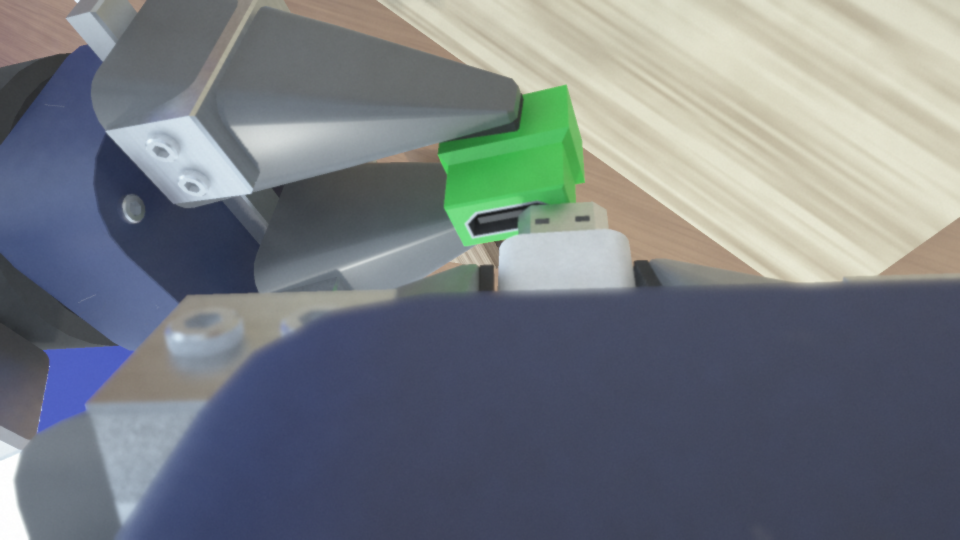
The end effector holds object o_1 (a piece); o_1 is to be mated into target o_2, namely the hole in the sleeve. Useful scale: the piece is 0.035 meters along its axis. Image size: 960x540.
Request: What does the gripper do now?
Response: Swing the piece's rear end 8 degrees away from the camera, pivoting on its tip. Turn it 10 degrees counterclockwise, as seen from its rear end. Shift the piece 8.2 mm left and 1.5 mm away from the camera. Then slide it straight in.
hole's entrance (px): (511, 218)
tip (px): (562, 213)
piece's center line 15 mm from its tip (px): (565, 279)

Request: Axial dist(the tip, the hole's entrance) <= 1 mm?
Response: yes
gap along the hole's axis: 0.5 mm
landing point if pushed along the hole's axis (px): (562, 211)
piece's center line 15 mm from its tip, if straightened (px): (565, 288)
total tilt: 8 degrees
